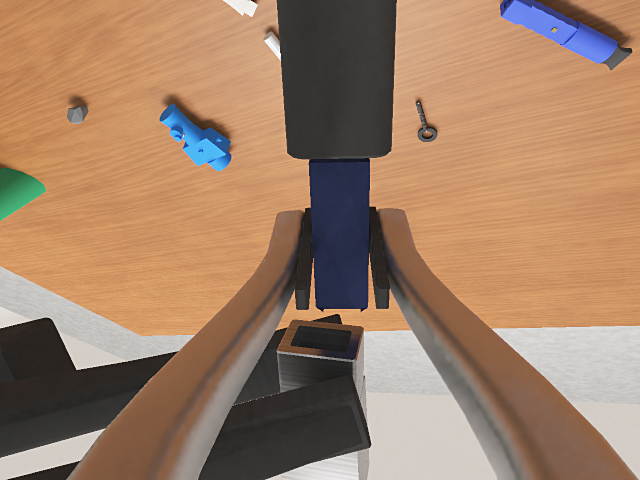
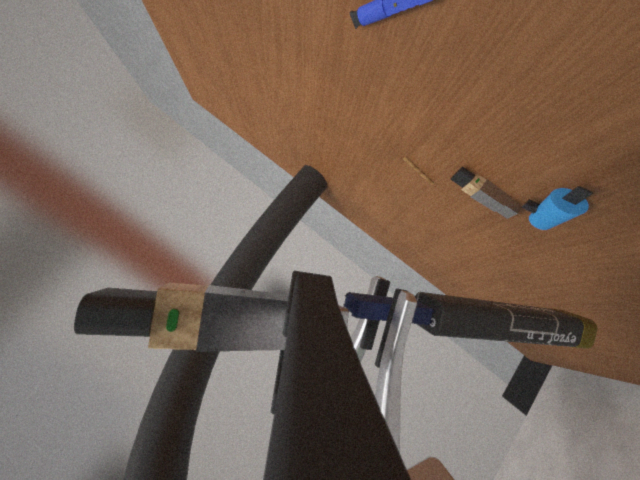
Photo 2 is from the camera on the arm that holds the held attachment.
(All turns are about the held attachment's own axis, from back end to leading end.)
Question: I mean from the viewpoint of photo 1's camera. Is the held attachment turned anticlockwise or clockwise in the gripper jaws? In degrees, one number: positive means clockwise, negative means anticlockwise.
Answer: 17

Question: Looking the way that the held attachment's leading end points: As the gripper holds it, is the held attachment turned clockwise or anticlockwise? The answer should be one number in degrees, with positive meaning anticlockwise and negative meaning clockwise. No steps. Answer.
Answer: 17

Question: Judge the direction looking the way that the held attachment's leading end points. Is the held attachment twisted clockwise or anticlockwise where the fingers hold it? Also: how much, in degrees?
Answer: Anticlockwise, 17 deg

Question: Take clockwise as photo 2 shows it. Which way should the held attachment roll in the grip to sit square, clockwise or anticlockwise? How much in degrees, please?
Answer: Clockwise, 17 deg
